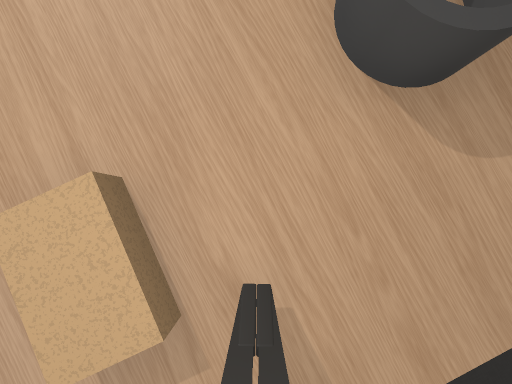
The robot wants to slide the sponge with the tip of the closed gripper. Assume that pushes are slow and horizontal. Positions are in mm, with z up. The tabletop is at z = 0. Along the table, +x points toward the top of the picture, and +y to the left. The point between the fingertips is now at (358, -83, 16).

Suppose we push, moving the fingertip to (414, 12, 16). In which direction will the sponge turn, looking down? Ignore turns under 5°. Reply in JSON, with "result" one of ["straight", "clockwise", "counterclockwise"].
{"result": "counterclockwise"}

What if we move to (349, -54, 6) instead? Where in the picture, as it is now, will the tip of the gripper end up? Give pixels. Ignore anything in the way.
(207, 298)

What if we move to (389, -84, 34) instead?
(258, 237)

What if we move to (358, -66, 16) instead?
(225, 288)

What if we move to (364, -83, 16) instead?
(256, 277)

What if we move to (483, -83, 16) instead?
(256, 69)

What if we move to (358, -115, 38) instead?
(327, 307)
